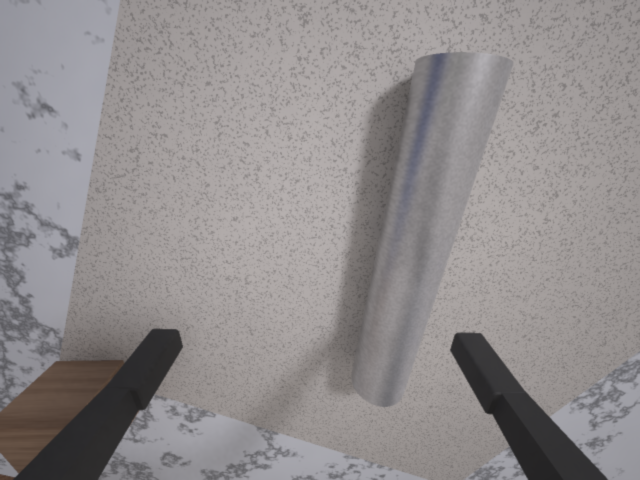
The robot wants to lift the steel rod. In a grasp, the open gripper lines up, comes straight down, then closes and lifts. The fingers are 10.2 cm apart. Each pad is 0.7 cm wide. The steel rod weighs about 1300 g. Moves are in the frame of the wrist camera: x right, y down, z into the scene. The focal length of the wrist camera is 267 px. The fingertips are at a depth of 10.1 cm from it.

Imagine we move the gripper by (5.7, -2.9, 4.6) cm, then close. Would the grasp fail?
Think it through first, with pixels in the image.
Open fingertips: (329, 255) and (514, 258)
Their height above the table: 1.1 cm
Way in: clear.
The fingers overlap it by 2.4 cm from their tips.
Width at the pads: 3.5 cm
Once gripped, the pads press on it about 5° from head-on.
Weight: about 1300 g
Center of mass: (408, 263), 0.1 cm horizontally from the middle of where it's gripped
The pads can hold that.
Answer: No.
